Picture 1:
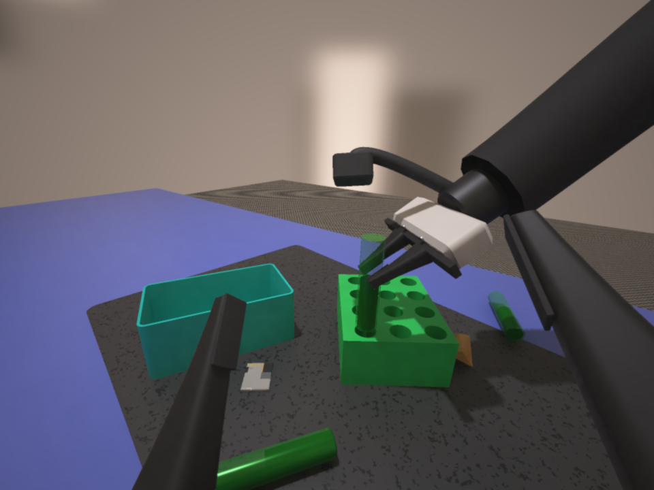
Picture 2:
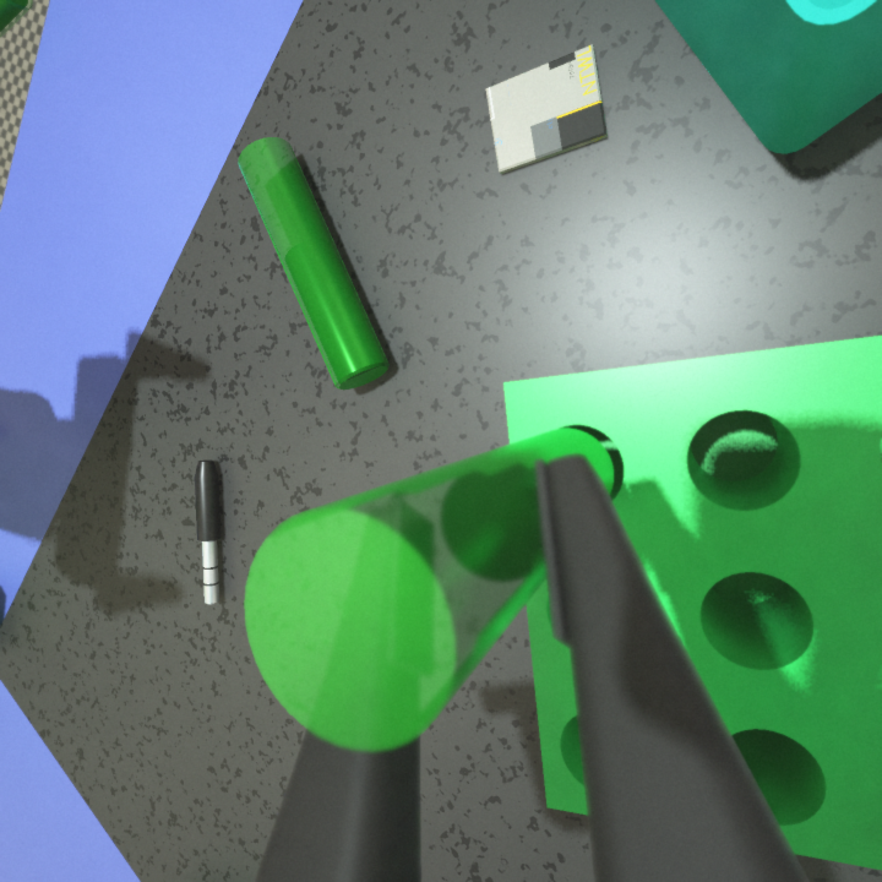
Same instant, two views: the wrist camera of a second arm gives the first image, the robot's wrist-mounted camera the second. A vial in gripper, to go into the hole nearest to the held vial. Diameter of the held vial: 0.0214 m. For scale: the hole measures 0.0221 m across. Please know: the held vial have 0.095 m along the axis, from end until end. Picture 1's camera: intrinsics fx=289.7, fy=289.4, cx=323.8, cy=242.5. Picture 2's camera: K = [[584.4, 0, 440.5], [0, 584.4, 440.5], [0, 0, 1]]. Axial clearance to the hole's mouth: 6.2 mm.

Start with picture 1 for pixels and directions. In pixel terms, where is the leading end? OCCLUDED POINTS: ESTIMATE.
(365, 326)
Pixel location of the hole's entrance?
(365, 330)
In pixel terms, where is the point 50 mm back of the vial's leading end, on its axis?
(369, 281)
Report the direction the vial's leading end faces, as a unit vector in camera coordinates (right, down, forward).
[-0.02, 0.94, 0.35]
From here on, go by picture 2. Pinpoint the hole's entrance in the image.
(577, 469)
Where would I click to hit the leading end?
(567, 473)
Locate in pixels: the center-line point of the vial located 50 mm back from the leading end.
(500, 519)
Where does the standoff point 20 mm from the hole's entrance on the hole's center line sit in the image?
(558, 482)
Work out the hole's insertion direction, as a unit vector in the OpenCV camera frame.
[0.41, -0.09, 0.91]
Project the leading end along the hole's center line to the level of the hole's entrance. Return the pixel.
(572, 470)
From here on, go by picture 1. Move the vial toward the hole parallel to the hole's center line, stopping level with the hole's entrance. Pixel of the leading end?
(365, 331)
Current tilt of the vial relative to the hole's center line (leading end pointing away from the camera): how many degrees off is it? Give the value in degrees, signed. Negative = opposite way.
0
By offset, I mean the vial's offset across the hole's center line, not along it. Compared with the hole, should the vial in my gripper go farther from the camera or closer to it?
It should go farther from the camera.
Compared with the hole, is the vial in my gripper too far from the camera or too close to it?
It's too close to the camera.
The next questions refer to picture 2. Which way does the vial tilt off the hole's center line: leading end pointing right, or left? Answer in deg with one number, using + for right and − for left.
0
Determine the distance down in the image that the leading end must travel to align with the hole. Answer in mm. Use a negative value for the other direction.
-0.1
